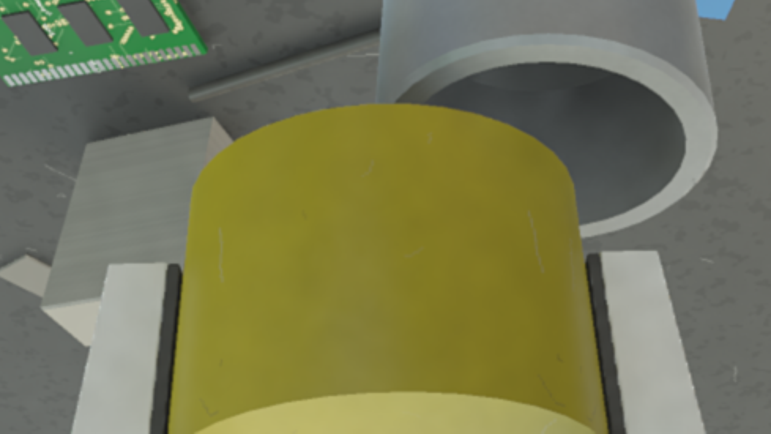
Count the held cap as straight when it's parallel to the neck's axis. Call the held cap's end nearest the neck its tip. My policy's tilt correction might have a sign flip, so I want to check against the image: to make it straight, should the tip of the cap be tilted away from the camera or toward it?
The tip should be tilted away from the camera.
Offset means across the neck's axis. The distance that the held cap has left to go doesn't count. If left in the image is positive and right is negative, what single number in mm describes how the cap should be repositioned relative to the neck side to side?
-16.0 mm
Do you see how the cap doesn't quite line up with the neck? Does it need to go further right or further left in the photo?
It needs to go further right.
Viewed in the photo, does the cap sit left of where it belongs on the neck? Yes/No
Yes
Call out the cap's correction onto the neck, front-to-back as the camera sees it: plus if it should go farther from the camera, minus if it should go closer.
-5.6 mm
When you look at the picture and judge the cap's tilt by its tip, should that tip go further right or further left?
The tip should go further right.
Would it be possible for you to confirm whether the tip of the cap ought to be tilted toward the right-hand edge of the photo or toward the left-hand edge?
It ought to be tilted toward the right-hand edge.
